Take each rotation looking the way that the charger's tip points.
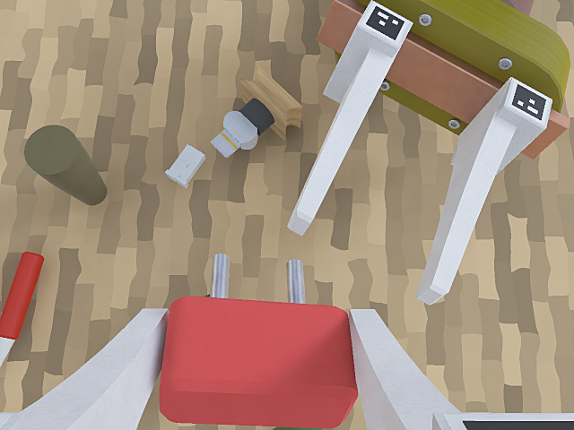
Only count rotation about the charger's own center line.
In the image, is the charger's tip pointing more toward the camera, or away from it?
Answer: Away
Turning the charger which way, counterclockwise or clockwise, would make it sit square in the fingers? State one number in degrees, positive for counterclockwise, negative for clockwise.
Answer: +9
